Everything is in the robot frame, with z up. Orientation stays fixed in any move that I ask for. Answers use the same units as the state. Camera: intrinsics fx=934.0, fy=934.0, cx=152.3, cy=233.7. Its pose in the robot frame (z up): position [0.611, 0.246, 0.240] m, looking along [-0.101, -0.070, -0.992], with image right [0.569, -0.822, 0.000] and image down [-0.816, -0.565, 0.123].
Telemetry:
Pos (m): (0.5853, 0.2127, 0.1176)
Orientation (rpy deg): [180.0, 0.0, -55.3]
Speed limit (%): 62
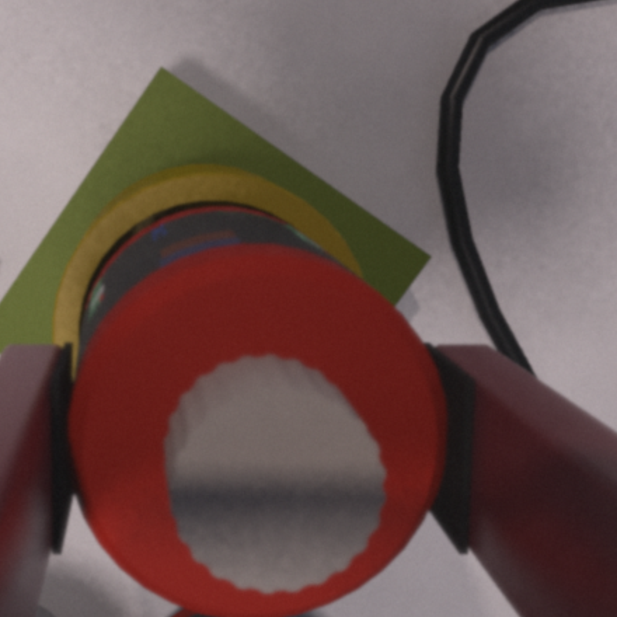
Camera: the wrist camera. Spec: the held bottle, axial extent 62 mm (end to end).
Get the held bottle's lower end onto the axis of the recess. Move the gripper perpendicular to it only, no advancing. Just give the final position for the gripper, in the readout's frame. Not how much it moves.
(0.5847, 0.2128, 0.1176)
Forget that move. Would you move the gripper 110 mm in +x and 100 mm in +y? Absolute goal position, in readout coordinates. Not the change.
(0.6953, 0.3127, 0.1176)
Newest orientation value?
[180.0, 0.0, -55.3]
